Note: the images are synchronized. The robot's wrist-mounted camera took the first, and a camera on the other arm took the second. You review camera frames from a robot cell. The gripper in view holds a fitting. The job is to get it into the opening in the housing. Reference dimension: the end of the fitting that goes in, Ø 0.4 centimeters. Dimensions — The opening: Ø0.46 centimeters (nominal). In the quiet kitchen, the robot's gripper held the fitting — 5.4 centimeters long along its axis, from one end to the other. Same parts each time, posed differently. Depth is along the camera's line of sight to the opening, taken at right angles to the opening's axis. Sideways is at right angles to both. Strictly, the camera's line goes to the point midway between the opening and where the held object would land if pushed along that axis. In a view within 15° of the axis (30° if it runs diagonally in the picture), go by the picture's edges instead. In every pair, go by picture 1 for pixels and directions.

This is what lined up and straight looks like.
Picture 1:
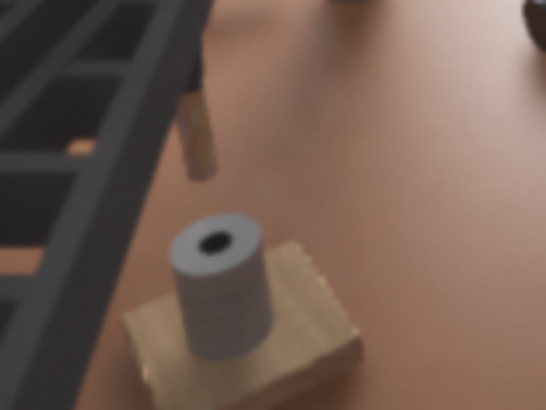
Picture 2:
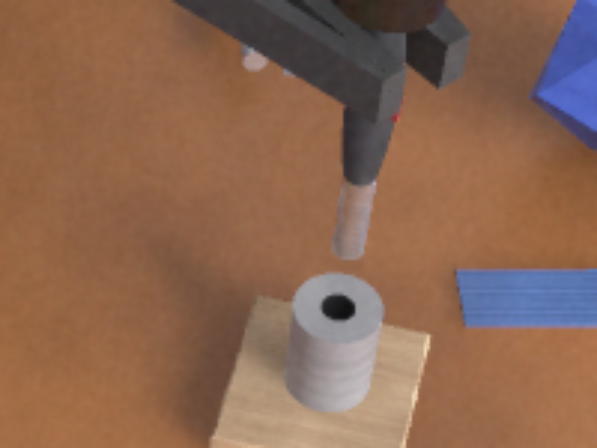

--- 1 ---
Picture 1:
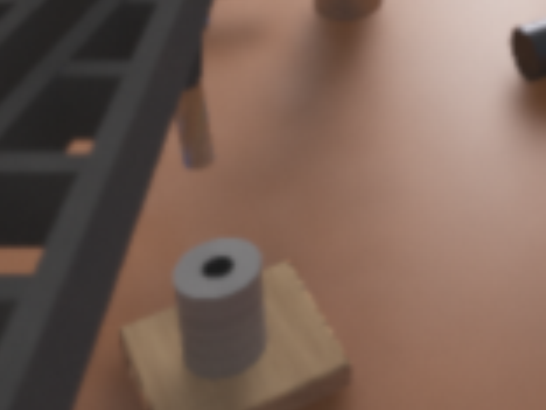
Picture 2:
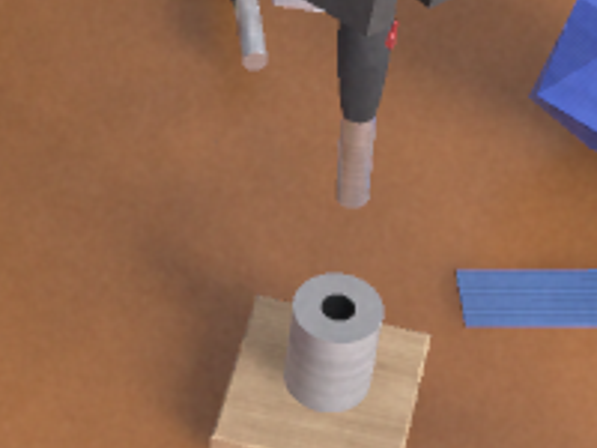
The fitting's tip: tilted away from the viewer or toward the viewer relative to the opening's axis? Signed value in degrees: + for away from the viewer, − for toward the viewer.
4
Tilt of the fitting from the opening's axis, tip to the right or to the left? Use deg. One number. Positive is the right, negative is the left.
3
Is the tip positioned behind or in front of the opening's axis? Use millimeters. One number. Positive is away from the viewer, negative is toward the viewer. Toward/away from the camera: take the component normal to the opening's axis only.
-1
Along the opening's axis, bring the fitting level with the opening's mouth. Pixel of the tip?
(210,273)

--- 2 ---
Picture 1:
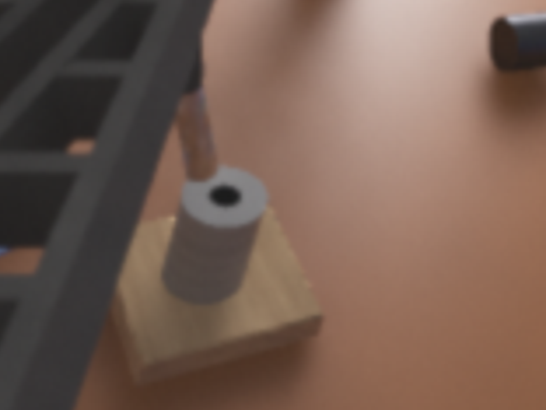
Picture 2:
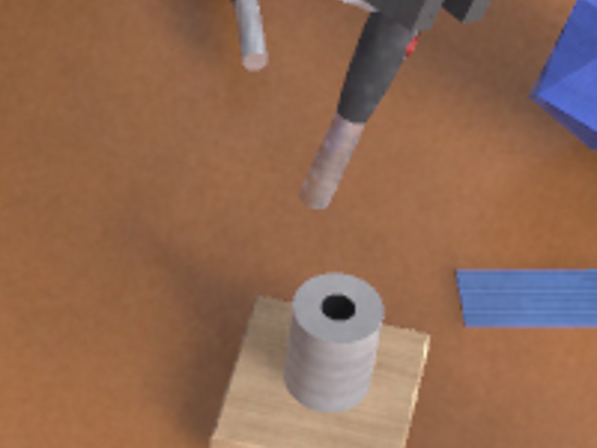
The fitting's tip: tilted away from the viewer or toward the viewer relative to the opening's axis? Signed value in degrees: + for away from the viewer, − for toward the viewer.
-4
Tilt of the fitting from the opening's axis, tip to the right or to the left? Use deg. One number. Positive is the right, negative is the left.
20
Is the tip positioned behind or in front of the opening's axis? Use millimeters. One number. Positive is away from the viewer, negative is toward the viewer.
-9
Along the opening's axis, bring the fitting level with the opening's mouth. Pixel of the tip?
(186,236)

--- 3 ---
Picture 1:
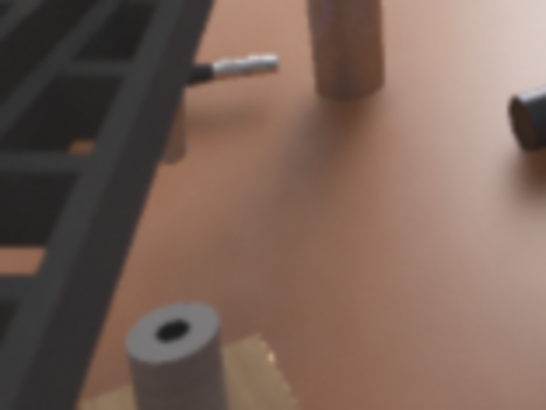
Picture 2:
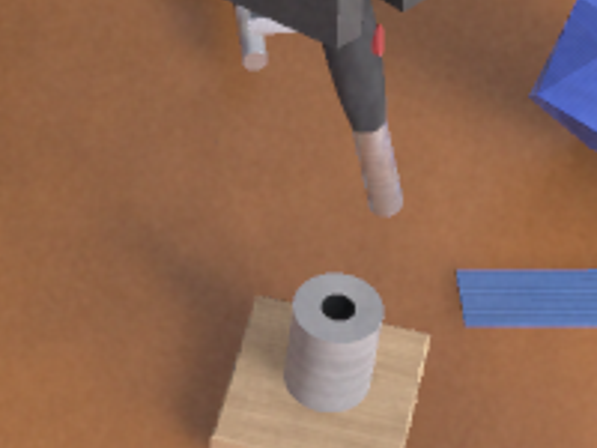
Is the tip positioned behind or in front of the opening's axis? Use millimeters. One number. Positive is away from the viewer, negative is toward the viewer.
4
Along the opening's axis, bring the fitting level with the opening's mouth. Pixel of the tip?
(190,305)
